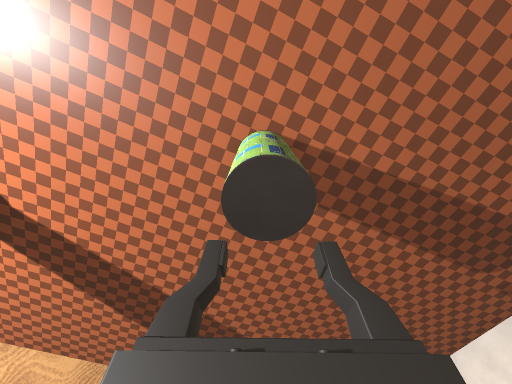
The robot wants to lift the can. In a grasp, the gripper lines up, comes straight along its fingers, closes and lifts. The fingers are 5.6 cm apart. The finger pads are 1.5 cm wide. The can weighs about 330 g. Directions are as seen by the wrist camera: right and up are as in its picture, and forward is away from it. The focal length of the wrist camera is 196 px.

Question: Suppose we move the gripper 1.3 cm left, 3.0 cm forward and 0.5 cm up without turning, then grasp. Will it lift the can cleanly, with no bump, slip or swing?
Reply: No

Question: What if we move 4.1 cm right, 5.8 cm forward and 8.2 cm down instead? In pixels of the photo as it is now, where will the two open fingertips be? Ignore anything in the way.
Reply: [279, 317] and [339, 318]

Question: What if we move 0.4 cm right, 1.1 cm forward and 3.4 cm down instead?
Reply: [235, 291] and [315, 291]
